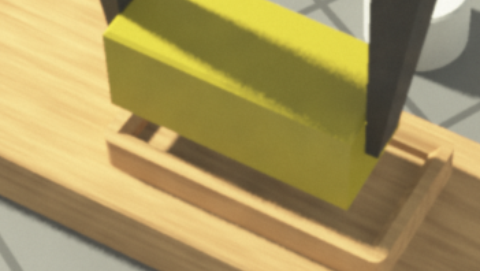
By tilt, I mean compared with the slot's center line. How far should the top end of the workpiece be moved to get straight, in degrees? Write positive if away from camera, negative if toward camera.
+2°
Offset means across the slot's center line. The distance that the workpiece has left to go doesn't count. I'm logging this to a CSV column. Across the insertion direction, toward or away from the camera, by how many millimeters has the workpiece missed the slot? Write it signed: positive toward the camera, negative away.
-2.9
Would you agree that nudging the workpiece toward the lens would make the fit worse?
No
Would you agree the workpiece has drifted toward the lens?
No
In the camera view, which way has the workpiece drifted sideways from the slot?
To the left
